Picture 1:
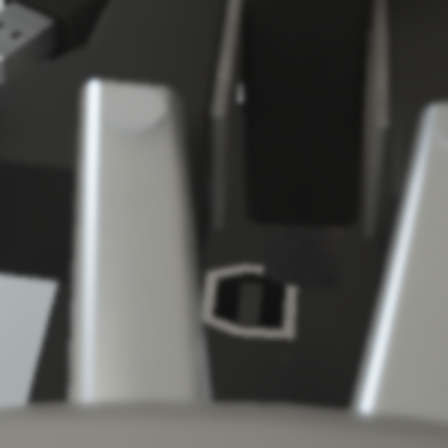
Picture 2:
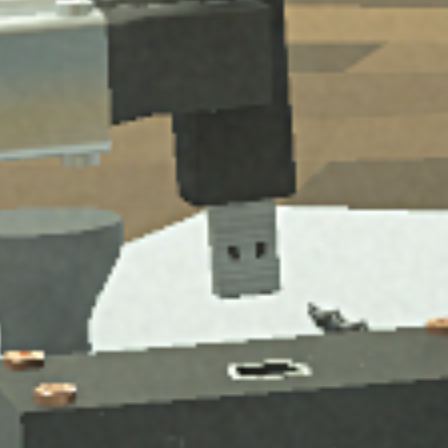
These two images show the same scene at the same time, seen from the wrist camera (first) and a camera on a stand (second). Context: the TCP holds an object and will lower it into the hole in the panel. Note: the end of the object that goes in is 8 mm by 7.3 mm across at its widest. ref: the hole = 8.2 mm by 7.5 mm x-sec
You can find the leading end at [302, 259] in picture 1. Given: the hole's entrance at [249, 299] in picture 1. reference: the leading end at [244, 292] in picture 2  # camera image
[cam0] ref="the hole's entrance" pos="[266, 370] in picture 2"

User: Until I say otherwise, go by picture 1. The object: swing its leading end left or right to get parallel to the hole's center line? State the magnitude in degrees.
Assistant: Left, 2°
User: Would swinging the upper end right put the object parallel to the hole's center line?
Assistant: Yes
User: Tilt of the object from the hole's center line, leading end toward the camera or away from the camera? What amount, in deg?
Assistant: Away, 2°
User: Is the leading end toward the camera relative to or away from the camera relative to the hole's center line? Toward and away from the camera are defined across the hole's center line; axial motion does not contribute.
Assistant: Toward
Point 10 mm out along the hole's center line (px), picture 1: [252, 237]
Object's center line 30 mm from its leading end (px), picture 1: [307, 31]
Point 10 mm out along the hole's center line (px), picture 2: [264, 292]
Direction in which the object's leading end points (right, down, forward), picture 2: [0.09, 0.95, 0.30]
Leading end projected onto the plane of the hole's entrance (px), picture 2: [247, 380]
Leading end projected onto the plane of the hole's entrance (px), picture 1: [296, 329]
